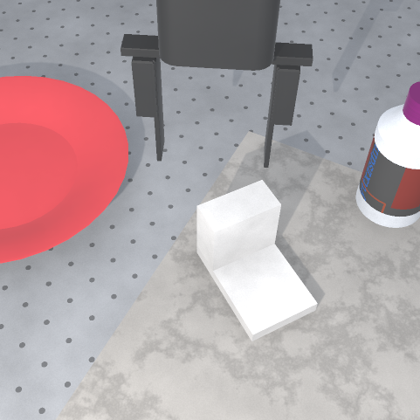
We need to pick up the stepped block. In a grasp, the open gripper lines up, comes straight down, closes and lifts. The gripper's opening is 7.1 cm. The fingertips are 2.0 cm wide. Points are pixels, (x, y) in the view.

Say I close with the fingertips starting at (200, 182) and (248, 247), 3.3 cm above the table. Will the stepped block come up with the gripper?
Yes.
